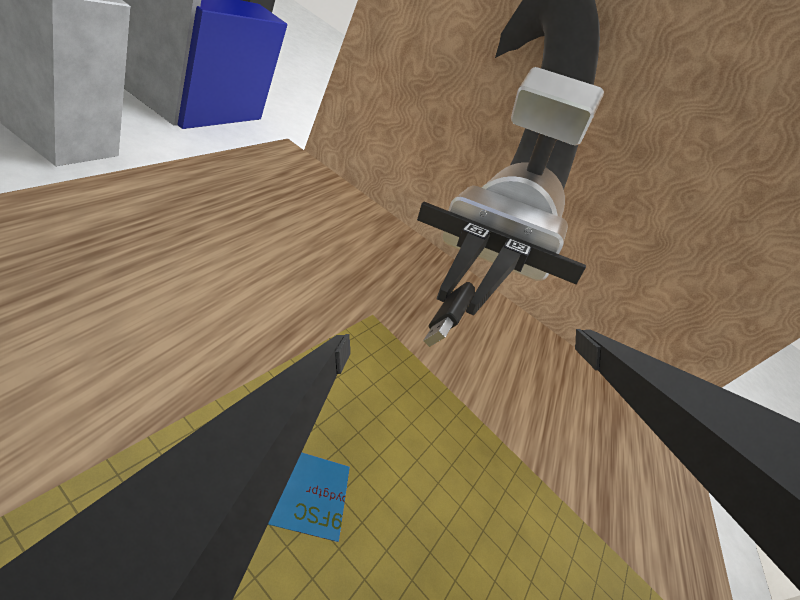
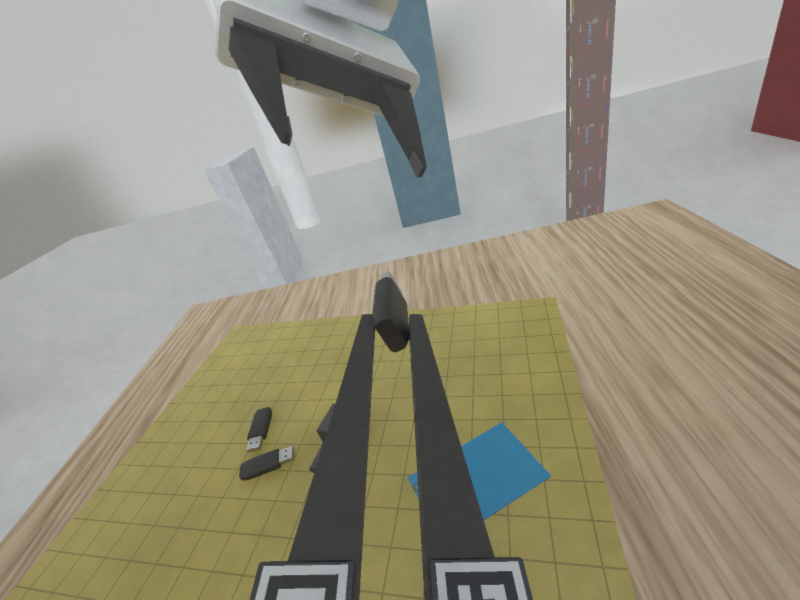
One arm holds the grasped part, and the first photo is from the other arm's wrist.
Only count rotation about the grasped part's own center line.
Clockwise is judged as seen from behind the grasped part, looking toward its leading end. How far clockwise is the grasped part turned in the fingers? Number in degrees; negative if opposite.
-29

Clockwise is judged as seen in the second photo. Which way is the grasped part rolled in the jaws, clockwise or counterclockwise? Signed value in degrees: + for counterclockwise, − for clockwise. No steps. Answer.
+29

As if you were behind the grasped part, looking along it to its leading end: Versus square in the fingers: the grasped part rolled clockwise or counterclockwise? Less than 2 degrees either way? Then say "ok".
Counterclockwise

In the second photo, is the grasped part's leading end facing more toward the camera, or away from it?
Away

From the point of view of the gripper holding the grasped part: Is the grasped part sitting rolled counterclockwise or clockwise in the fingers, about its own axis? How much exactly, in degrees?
Counterclockwise, 29 degrees
